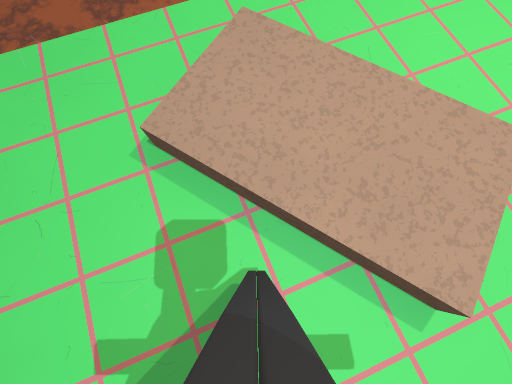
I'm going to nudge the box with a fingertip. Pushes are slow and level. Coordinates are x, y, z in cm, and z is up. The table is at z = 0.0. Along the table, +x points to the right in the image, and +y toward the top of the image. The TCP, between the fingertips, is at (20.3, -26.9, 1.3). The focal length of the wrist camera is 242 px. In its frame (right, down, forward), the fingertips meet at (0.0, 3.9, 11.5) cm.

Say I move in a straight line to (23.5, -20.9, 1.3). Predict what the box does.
It slides along with almost no turn.

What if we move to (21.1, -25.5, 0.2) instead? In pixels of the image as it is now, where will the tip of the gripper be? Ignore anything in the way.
(271, 248)

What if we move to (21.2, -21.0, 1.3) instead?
(273, 162)

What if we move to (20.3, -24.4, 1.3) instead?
(256, 223)
